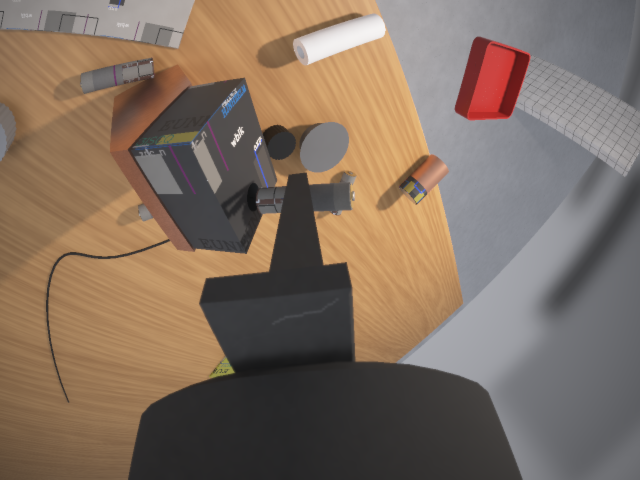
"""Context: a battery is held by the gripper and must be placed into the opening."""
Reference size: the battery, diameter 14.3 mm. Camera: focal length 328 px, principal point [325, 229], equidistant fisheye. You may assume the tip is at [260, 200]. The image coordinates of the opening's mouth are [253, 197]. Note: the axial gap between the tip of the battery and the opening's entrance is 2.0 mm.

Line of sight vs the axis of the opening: 64°
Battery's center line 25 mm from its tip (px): [304, 198]
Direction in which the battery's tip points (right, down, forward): [-0.98, 0.03, 0.21]

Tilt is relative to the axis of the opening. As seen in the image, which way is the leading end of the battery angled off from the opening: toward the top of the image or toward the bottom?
bottom

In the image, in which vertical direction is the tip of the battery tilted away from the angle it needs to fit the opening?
Down
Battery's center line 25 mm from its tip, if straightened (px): [304, 202]
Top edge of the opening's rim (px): [254, 182]

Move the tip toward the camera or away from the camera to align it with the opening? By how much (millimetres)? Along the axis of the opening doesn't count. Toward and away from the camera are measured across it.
Toward, 5 mm

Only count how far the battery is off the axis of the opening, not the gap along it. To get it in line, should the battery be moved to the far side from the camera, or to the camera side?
To the camera side, 5 mm.
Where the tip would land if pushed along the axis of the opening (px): [257, 200]
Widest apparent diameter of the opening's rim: 29 px
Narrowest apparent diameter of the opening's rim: 13 px
